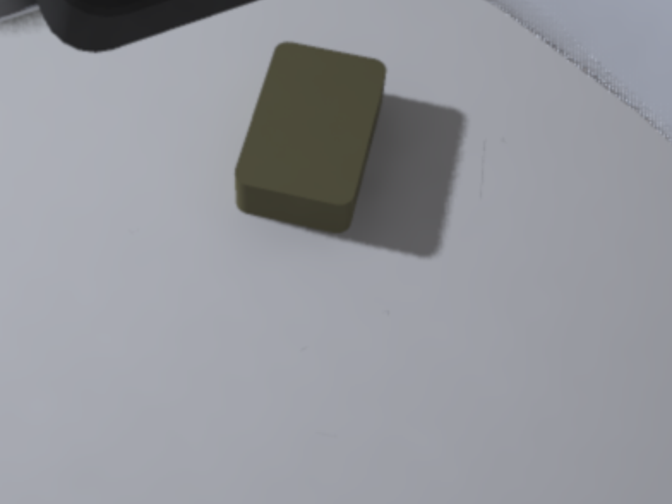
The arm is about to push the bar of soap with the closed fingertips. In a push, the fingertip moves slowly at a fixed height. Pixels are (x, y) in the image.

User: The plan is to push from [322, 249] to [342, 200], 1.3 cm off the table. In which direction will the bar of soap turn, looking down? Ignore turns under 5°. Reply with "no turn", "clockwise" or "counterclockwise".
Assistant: counterclockwise
